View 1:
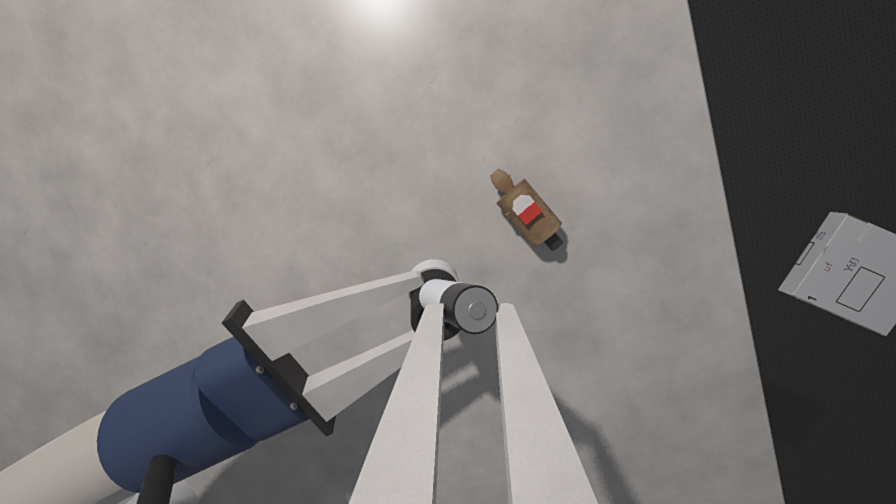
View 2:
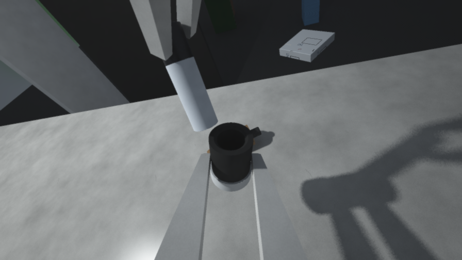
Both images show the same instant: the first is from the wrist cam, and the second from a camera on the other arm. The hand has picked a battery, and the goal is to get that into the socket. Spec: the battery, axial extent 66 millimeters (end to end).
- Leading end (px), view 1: (435, 296)
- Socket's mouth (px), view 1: (437, 319)
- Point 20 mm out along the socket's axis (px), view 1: (440, 341)
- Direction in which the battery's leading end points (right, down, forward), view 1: [-0.26, 0.04, 0.96]
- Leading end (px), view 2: (206, 125)
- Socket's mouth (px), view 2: (231, 137)
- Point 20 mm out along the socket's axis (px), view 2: (231, 115)
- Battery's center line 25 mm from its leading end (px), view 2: (192, 92)
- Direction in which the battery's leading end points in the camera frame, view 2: [0.31, 0.87, 0.37]
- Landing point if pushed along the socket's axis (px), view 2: (206, 130)
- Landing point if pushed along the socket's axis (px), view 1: (435, 291)
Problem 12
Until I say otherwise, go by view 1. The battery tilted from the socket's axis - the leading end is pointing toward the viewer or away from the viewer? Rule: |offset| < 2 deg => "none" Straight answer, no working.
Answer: Away
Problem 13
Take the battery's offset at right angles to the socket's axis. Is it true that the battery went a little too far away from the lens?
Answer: No
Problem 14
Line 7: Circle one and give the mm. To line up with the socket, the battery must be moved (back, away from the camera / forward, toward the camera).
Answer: Back, away from the camera, 18.9 mm
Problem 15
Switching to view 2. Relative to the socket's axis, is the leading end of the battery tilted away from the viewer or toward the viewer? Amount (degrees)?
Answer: 23 deg toward
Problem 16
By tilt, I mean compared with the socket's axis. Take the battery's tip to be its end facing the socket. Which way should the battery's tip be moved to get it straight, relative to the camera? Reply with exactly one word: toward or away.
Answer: away
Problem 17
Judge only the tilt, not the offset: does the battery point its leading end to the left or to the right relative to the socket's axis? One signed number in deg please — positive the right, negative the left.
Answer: 16
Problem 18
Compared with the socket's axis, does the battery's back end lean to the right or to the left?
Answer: Left
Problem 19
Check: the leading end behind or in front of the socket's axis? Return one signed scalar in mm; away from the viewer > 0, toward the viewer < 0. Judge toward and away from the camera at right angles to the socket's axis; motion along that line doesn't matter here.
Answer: 8.5
